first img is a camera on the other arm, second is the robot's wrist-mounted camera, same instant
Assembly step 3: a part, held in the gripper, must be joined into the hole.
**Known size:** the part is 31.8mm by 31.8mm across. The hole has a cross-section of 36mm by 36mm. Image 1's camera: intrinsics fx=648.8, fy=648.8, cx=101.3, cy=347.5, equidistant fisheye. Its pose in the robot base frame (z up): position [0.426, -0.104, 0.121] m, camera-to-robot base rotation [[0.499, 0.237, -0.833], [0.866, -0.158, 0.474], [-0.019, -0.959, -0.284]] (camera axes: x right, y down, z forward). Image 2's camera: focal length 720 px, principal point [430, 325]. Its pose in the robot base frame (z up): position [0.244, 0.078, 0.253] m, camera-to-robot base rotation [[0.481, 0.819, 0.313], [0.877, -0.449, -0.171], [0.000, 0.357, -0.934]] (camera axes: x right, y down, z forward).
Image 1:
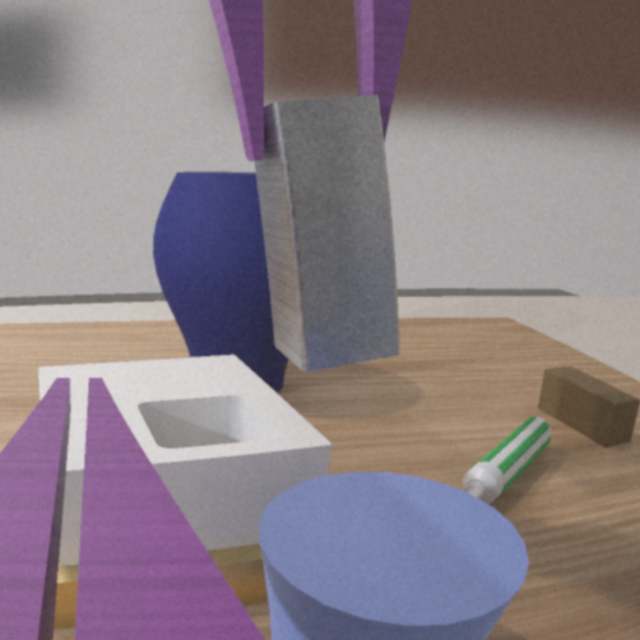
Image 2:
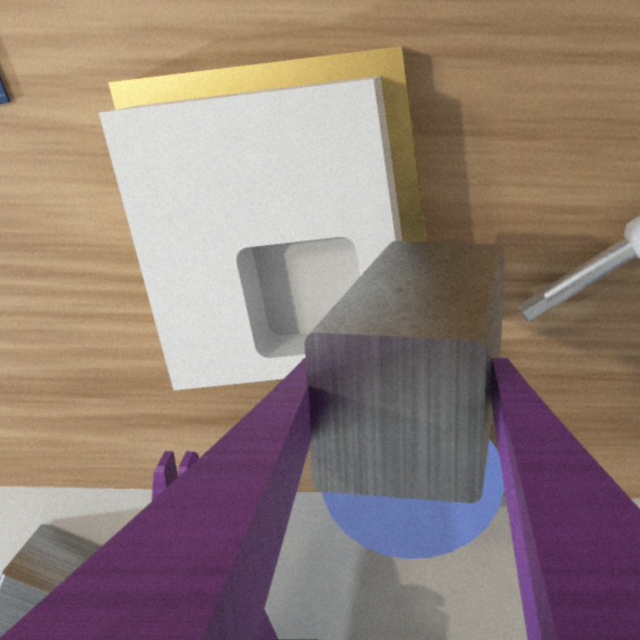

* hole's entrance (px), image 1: [204, 419]
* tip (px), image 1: [335, 349]
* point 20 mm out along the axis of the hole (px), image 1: [207, 355]
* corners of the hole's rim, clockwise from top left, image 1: [134, 402], [241, 394], [283, 438], [159, 450]
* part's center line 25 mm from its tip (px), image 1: [329, 270]
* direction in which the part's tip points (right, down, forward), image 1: [0.16, 0.96, 0.25]
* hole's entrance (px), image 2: [304, 299]
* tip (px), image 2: [444, 299]
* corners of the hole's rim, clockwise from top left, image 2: [233, 248], [353, 235], [371, 347], [257, 359]
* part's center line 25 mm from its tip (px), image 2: [432, 328]
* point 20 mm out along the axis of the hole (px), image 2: [292, 322]
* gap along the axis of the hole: 18.8 mm
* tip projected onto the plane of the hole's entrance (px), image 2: [443, 278]
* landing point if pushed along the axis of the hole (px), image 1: [329, 405]
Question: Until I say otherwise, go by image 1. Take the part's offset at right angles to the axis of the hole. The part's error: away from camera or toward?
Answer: Away from the camera.
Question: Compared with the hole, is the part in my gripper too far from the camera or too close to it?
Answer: It's too far from the camera.
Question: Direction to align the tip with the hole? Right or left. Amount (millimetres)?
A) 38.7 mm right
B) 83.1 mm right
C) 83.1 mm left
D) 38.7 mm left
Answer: D
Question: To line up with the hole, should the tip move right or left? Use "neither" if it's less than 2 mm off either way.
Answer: left
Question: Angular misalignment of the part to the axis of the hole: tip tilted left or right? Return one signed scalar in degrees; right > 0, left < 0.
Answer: 8
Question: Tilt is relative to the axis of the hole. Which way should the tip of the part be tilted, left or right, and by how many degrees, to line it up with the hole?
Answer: Left, 8 degrees
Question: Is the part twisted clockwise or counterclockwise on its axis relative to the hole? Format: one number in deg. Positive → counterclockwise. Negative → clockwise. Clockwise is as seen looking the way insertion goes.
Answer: -7
